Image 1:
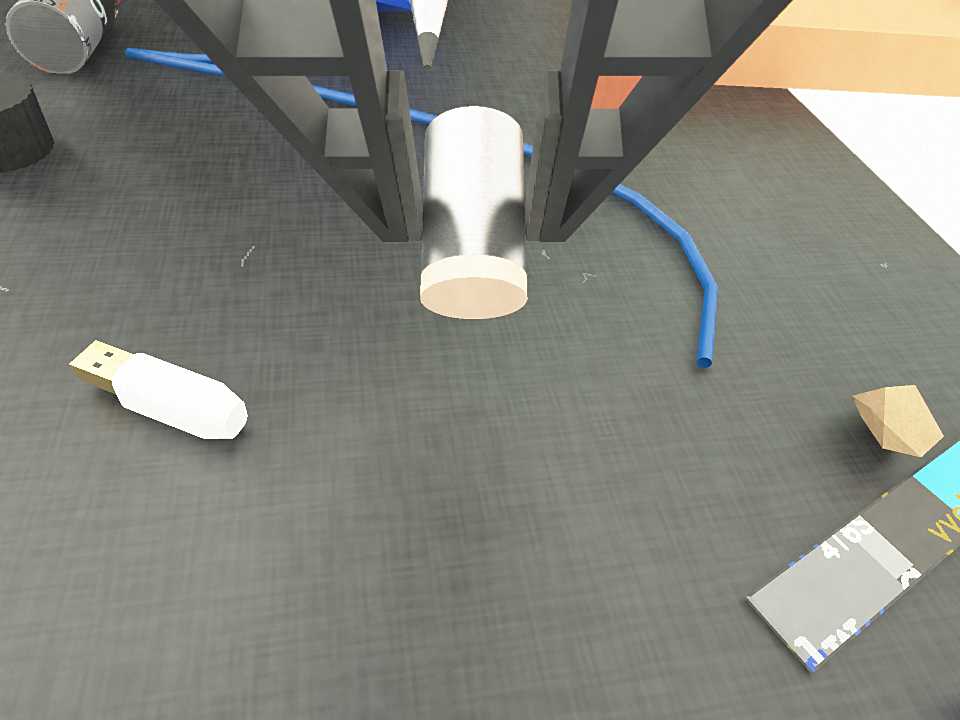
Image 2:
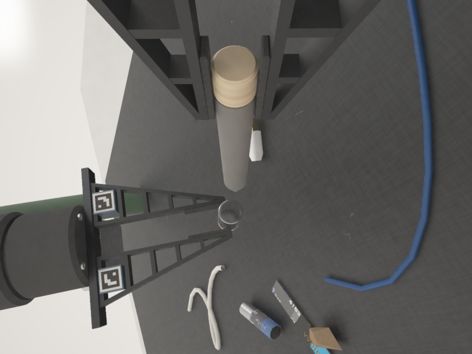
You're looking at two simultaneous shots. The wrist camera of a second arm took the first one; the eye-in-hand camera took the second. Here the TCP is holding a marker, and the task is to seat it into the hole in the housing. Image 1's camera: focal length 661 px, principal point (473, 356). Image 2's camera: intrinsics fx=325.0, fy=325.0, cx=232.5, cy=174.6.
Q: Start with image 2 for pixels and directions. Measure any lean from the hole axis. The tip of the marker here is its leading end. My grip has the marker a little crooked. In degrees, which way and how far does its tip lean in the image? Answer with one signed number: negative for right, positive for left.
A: -4°

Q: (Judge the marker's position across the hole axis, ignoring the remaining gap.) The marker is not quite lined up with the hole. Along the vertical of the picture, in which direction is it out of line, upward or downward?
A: Upward

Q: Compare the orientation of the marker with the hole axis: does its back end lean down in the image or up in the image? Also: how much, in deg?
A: 1° down
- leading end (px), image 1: (427, 67)
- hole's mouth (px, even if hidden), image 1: (473, 137)
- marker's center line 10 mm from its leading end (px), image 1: (428, 24)
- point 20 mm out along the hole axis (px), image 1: (473, 49)
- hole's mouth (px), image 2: (230, 211)
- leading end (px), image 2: (235, 191)
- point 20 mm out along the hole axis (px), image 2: (232, 205)
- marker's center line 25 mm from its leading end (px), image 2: (235, 180)
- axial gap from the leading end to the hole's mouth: 19.5 mm
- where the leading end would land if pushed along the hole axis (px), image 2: (233, 198)
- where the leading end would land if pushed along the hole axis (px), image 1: (425, 150)
